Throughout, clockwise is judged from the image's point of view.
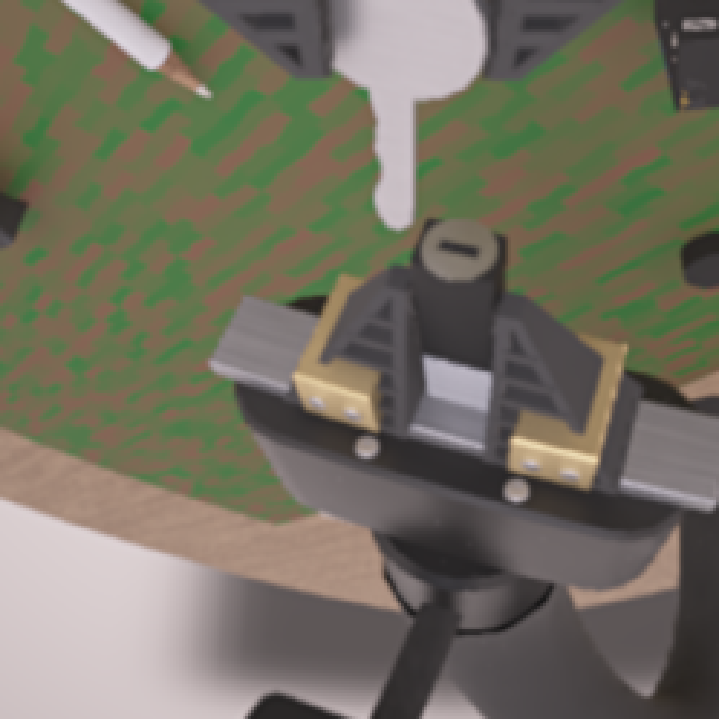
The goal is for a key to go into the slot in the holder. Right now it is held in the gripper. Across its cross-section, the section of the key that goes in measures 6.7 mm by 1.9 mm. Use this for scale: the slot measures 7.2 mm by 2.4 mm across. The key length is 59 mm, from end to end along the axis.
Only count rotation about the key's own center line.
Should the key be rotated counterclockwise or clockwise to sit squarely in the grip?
Counterclockwise
